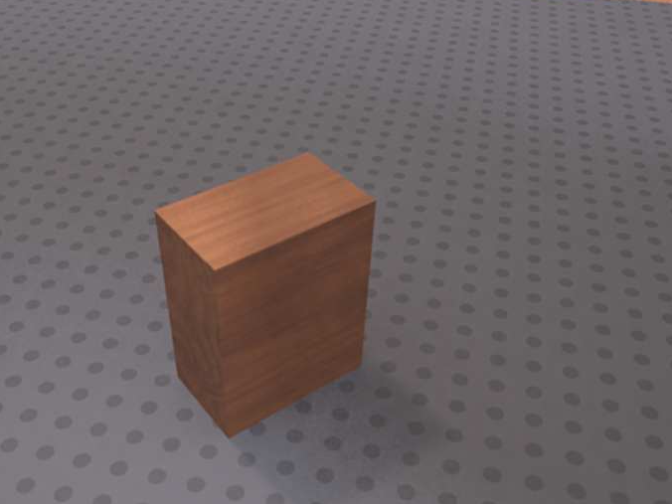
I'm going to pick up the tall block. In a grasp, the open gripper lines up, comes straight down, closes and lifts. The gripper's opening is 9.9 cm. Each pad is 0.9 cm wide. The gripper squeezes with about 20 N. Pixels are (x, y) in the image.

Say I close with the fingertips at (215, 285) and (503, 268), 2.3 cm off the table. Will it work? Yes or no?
No
